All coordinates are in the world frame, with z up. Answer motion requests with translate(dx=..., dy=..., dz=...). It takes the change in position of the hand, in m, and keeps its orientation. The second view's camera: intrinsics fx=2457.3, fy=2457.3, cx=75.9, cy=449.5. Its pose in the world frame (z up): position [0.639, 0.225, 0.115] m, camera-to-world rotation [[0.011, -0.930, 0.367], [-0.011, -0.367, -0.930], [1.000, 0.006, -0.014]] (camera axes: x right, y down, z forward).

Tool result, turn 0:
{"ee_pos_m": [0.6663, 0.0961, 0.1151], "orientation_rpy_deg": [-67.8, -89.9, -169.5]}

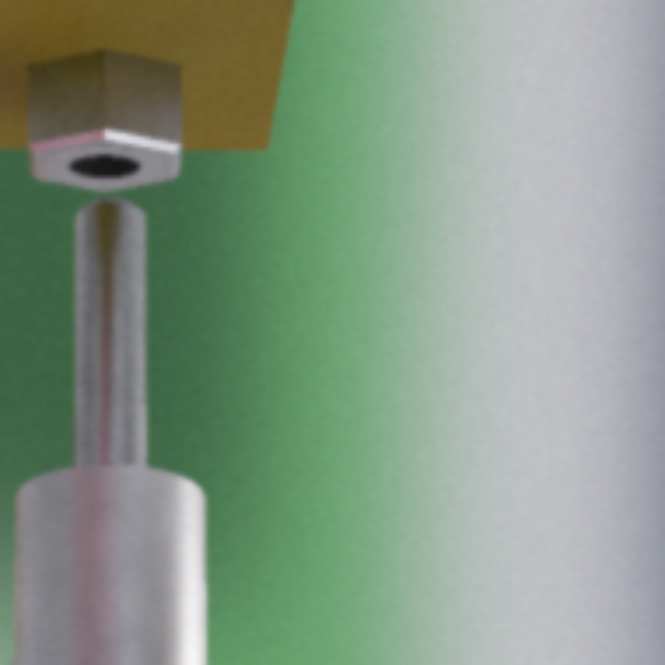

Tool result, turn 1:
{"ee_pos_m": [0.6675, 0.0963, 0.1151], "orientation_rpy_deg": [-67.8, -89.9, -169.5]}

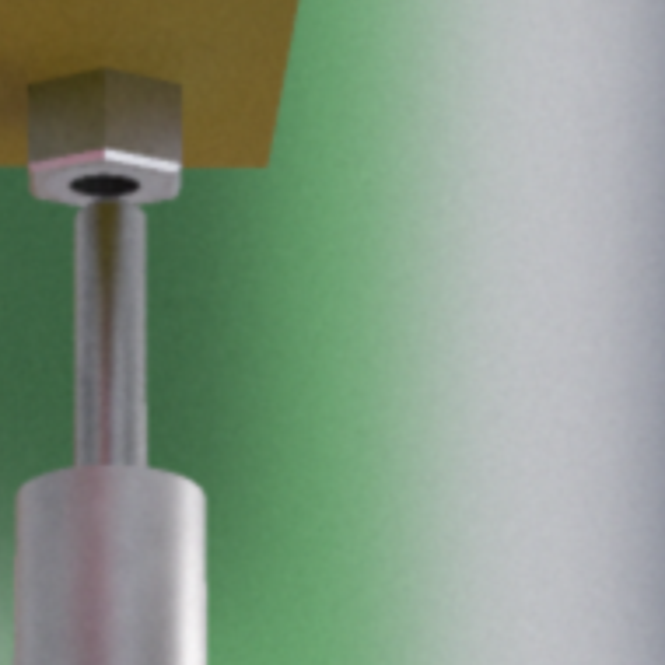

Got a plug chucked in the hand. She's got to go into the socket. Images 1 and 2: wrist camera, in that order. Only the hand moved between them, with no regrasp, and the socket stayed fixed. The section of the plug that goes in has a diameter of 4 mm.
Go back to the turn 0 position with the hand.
translate(dx=-0.0012, dy=-0.0002, dz=0.0000)

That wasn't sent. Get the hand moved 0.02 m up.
translate(dx=0.0000, dy=0.0000, dz=0.0200)

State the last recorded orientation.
[-67.8, -89.9, -169.5]
